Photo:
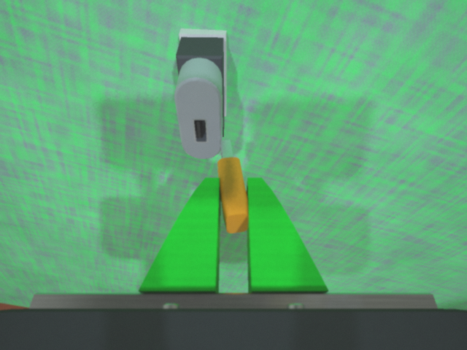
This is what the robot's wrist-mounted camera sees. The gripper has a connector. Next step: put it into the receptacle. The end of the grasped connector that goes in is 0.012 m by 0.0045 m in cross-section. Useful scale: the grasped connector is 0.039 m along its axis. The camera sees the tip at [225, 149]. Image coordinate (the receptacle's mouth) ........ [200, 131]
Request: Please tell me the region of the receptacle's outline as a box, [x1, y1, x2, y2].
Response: [193, 119, 206, 141]
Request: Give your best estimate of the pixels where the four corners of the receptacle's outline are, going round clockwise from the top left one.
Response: [193, 119], [205, 119], [206, 141], [196, 141]
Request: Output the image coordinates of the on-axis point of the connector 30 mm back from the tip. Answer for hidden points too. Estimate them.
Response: [234, 204]
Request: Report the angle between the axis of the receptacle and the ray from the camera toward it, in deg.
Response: 39°
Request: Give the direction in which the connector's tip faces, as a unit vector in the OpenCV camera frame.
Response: [-0.13, -0.78, 0.61]
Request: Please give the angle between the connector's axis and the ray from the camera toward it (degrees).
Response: 47°
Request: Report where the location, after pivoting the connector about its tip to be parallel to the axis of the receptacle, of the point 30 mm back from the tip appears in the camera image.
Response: [224, 201]
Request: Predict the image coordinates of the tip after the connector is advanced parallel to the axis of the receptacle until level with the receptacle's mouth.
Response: [225, 139]
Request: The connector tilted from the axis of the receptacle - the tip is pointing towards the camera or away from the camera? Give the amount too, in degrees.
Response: towards, 4°
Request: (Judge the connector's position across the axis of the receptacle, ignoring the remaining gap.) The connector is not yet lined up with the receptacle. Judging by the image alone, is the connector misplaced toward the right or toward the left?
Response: Toward the right
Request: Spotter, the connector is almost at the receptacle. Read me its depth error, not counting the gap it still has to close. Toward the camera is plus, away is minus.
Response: -3.7 mm
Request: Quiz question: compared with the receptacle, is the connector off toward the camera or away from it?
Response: Away from it
